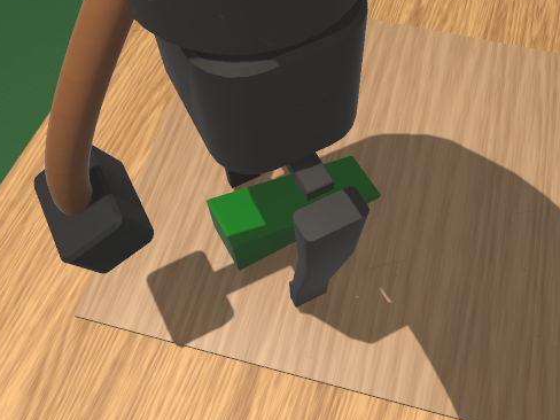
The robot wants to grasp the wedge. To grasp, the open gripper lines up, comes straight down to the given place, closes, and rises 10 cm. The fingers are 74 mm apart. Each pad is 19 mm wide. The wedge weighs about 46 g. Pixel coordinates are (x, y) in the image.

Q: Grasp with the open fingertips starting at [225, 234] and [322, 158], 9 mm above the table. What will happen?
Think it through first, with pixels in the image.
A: Way in: a finger hits the wedge at [223, 223].
Answer: A finger hits the wedge on the way in.
